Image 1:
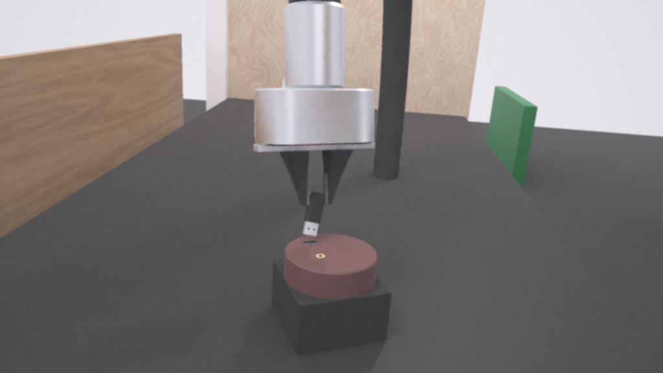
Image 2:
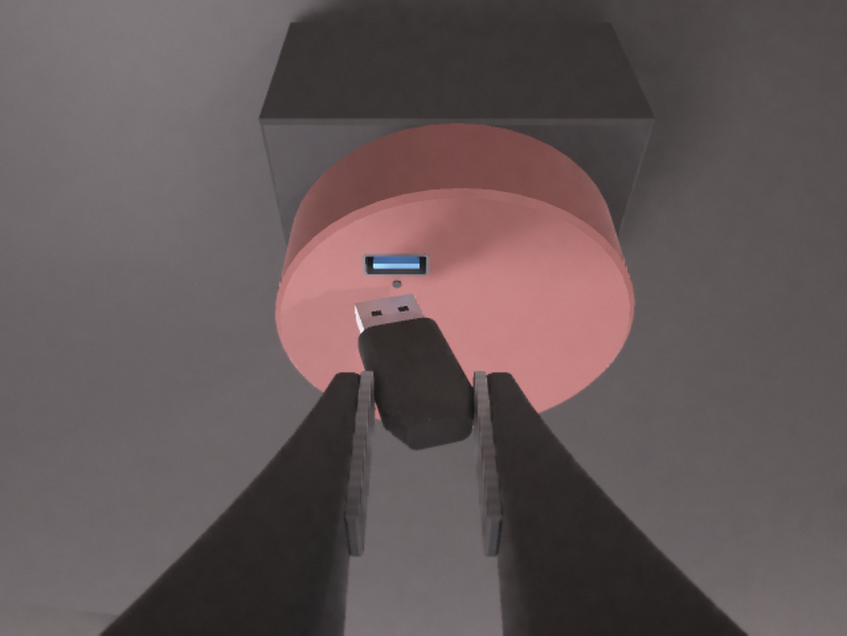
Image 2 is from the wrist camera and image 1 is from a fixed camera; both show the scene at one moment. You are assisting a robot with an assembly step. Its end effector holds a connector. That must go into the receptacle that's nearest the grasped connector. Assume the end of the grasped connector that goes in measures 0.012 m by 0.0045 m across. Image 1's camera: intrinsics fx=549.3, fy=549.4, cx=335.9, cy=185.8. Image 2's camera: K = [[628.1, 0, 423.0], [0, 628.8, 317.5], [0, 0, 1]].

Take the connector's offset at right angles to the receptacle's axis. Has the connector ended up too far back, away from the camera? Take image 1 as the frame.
No

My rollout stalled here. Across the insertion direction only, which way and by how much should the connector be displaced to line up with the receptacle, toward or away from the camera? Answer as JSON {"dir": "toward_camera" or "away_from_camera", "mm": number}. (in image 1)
{"dir": "away_from_camera", "mm": 3.9}

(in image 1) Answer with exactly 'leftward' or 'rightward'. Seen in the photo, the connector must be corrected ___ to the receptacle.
rightward

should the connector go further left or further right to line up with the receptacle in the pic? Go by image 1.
further right

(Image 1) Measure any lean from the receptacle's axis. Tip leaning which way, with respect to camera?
Toward the camera.

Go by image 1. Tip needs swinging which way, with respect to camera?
Away from the camera.

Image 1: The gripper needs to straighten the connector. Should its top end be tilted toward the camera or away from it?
toward

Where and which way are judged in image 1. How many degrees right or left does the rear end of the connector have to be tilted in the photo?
8.5° left.

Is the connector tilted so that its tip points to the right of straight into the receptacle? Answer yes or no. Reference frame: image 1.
no
